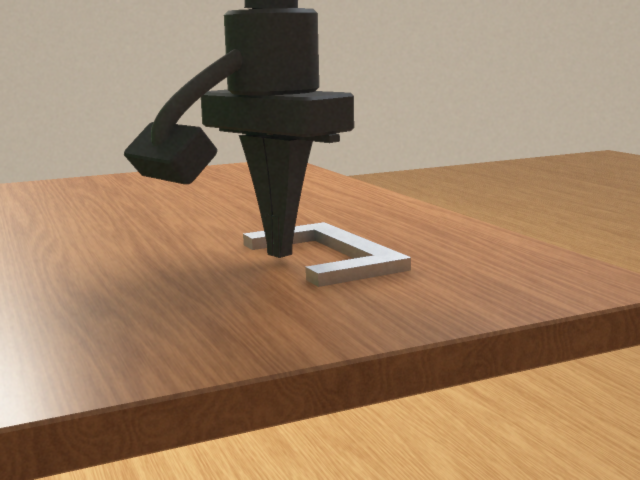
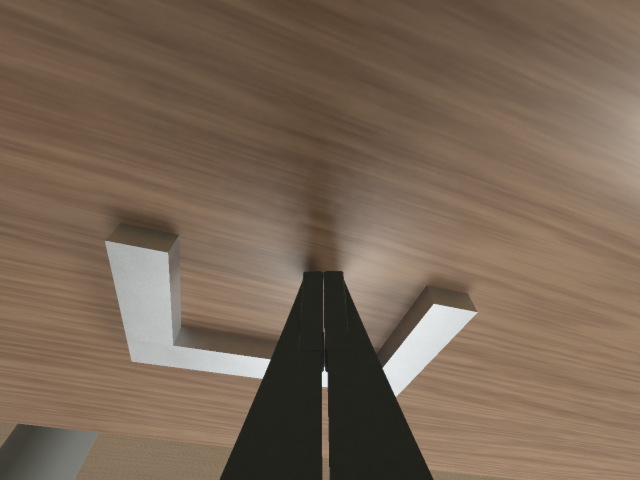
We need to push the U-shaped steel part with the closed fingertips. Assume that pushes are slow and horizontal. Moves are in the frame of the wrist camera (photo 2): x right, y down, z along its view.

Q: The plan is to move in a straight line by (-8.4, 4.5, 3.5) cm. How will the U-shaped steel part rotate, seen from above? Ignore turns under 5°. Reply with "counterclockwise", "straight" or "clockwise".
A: counterclockwise
